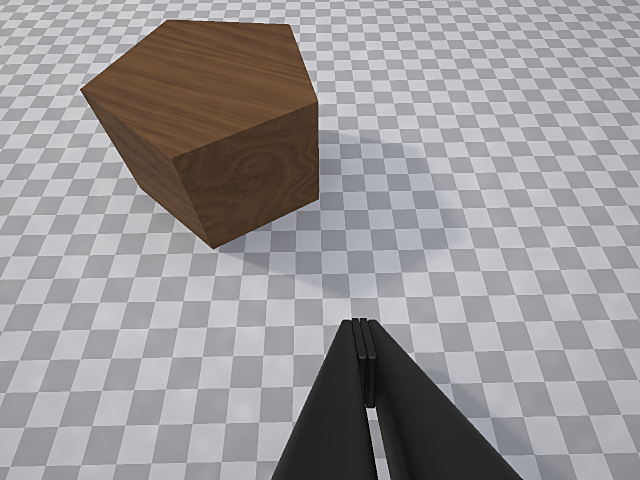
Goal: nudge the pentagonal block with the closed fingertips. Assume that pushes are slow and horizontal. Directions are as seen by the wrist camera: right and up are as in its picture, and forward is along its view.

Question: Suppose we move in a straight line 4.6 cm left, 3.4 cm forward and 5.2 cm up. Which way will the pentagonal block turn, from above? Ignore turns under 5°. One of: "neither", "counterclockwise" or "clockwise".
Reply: clockwise

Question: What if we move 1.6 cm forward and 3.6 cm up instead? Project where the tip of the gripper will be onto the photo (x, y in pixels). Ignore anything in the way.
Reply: (352, 209)

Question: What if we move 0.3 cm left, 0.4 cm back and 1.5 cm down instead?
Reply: (347, 402)

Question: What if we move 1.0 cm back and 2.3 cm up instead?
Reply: (362, 254)
